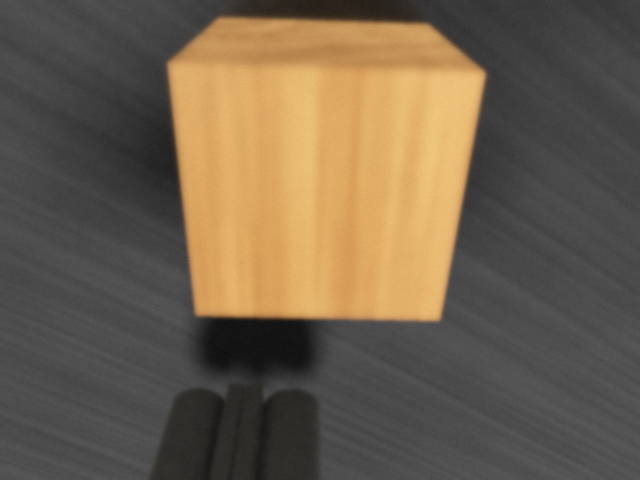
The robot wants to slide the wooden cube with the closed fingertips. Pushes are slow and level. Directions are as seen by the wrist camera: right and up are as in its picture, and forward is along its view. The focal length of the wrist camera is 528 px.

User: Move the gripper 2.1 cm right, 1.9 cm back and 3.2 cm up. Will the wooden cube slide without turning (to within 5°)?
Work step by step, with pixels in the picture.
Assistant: The push goes from (248, 413) to (403, 194).
In the picture, it goes mostly up.
The center of mass is at (321, 158). Projected to the push's height, it's at (321, 140).
The push's line passes right of the center of mass.
Pushing up, right of the center of mass, turns it counterclockwise.
Answer: No.

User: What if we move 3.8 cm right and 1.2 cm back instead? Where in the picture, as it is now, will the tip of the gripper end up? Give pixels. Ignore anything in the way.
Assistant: (529, 443)

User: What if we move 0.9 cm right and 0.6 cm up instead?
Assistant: (304, 370)
